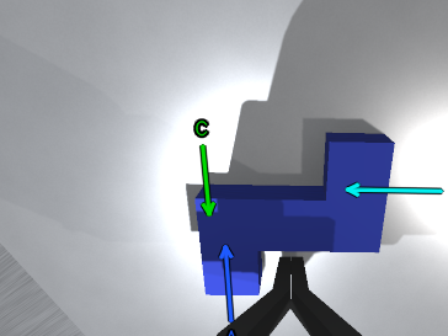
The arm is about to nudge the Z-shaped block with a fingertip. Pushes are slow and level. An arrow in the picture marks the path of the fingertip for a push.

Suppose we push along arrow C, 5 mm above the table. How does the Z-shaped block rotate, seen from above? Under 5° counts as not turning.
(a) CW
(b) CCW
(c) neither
b
